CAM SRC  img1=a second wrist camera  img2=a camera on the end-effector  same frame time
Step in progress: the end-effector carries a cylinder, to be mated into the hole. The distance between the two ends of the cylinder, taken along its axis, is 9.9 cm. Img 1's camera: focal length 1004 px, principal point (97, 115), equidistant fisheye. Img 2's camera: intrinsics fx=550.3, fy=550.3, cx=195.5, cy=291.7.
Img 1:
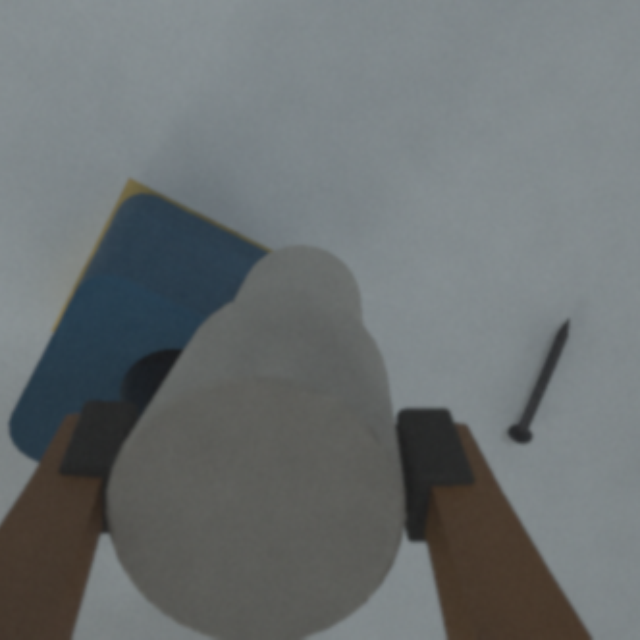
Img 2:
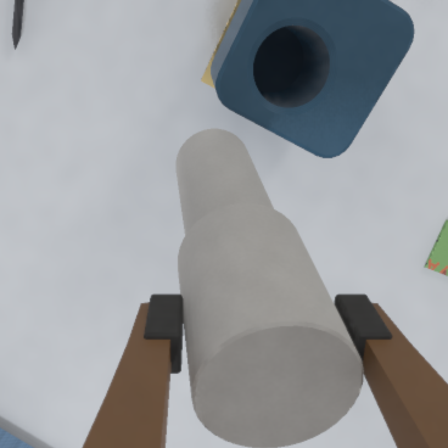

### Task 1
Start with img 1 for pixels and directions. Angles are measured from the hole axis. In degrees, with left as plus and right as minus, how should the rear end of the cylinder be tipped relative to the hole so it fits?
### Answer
-5°
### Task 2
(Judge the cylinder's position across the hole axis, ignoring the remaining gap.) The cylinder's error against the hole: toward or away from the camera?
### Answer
Toward
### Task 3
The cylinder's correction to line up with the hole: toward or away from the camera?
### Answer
Away
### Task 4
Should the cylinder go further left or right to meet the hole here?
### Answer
left
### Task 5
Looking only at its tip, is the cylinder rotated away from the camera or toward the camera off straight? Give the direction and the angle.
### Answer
Away from the camera, 9°
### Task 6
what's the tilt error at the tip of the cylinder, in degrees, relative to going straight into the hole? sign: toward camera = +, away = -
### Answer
-9°
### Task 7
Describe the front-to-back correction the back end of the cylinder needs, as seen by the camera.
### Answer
Leaning away from the camera
